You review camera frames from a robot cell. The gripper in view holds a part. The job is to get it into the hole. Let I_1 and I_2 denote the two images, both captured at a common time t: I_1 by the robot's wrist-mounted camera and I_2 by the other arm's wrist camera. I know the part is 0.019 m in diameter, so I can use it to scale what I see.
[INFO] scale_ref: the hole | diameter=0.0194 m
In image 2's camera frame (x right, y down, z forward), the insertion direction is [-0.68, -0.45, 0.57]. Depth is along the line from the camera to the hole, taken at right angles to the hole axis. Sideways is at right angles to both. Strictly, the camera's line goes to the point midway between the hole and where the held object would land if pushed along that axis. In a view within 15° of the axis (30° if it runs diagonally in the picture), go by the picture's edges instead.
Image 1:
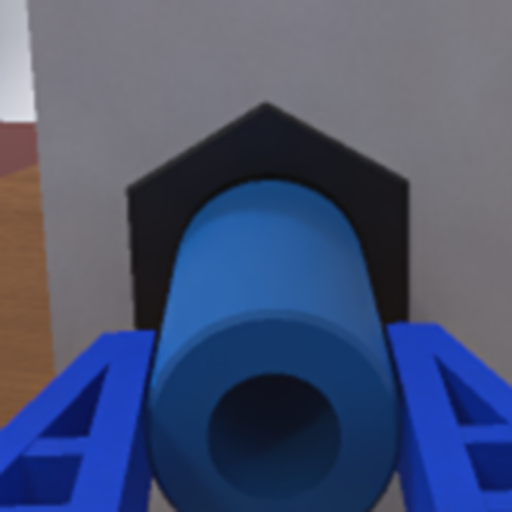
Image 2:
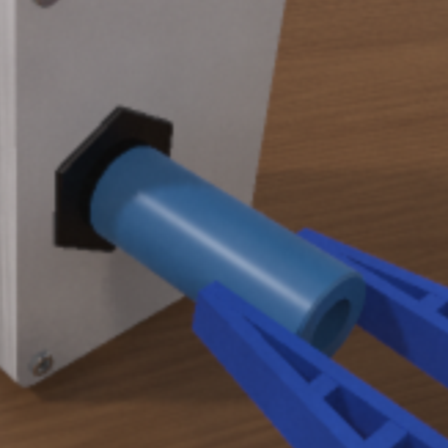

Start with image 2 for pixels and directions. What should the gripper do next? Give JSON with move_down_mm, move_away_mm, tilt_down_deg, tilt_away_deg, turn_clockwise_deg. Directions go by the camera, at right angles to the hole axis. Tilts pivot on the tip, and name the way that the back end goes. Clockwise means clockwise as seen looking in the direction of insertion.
{"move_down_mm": -0.1, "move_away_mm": 0.0, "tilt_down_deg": 0, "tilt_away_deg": 0, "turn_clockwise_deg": 0}

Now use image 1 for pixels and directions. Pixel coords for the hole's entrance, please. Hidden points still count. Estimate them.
[270, 266]

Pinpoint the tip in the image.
[270, 274]

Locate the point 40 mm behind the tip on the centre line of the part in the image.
[273, 404]

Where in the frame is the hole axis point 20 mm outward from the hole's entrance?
[272, 321]

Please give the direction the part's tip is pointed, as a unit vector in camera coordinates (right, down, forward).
[-0.04, -0.33, 0.94]

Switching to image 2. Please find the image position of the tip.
[128, 192]

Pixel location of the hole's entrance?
[117, 184]

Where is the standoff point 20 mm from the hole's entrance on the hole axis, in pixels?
[193, 234]

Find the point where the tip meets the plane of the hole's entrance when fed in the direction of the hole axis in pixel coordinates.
[117, 185]

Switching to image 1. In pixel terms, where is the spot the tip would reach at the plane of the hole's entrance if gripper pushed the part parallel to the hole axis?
[269, 267]

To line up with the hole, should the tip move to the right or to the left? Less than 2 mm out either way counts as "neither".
neither

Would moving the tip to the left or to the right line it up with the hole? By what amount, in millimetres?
0 mm
